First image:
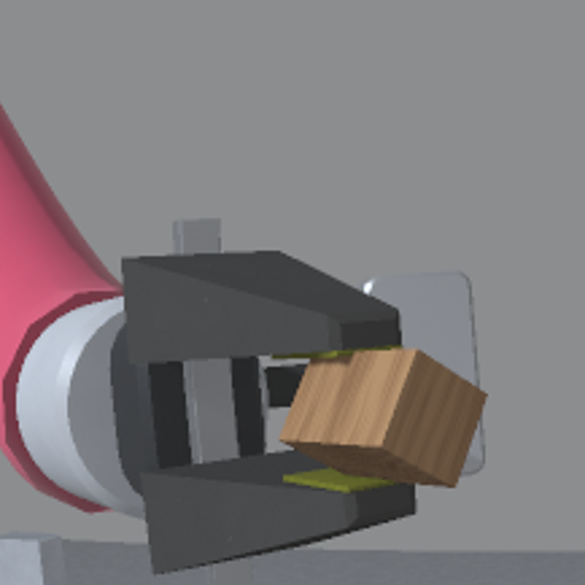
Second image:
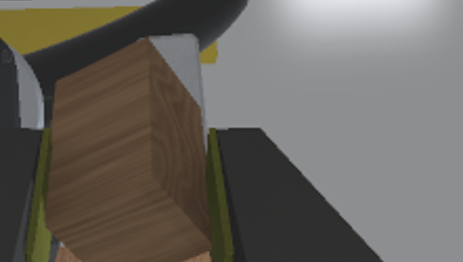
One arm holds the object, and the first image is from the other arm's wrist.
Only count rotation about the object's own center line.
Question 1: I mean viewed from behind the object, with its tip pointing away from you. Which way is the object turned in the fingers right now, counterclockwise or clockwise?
Counterclockwise
